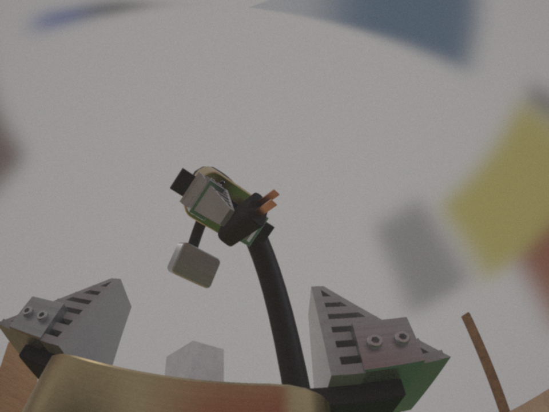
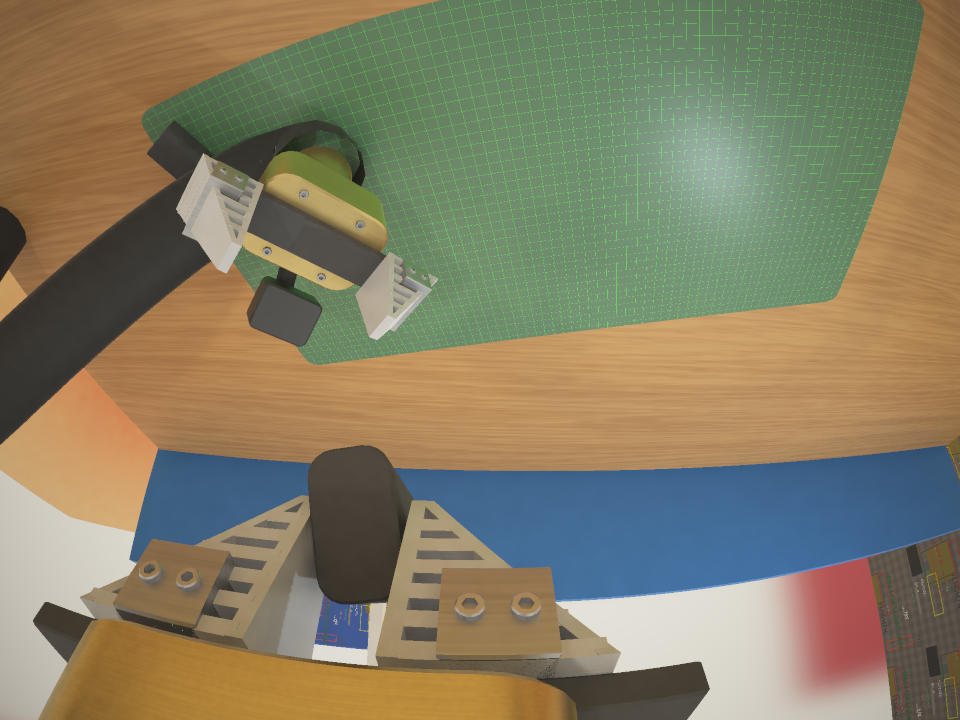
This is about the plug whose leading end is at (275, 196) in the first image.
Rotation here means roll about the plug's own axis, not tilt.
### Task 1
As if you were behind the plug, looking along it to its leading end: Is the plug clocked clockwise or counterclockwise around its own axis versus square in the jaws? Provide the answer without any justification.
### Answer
Counterclockwise

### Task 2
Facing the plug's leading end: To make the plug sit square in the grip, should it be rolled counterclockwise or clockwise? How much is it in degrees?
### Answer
Counterclockwise, 10°

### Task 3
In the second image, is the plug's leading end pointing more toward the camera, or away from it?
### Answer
Away
